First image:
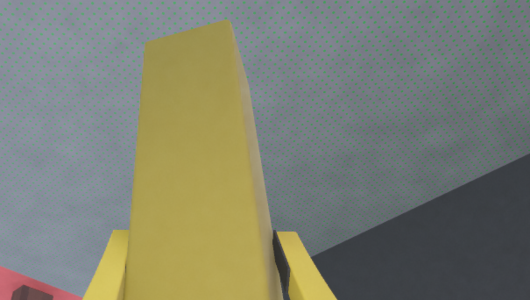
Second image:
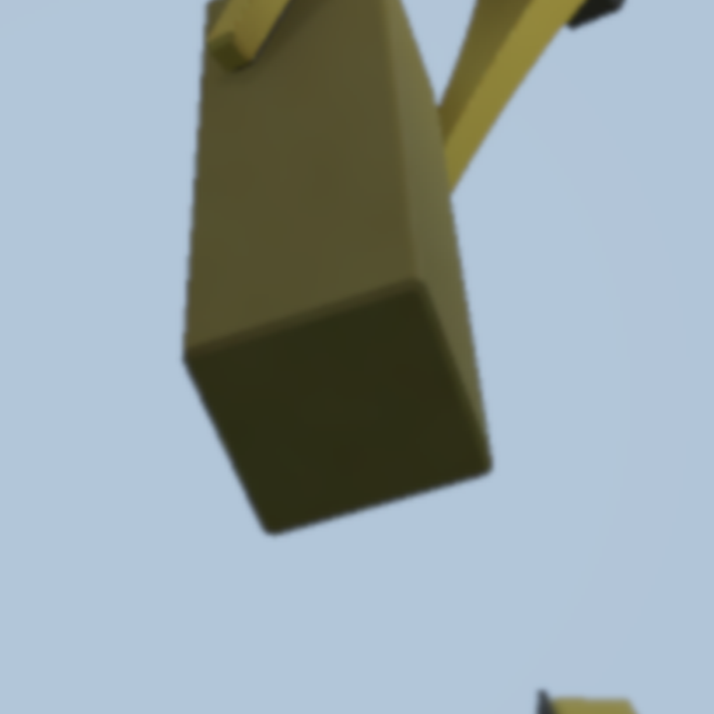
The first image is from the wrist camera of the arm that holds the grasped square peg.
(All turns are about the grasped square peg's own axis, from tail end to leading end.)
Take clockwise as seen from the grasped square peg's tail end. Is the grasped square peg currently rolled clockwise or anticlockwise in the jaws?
Anticlockwise
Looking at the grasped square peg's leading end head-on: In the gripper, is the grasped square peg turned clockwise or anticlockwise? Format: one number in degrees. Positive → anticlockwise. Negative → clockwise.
-18.5
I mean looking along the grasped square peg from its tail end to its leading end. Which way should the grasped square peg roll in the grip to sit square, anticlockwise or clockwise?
Clockwise
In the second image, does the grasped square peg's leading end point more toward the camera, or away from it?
Toward
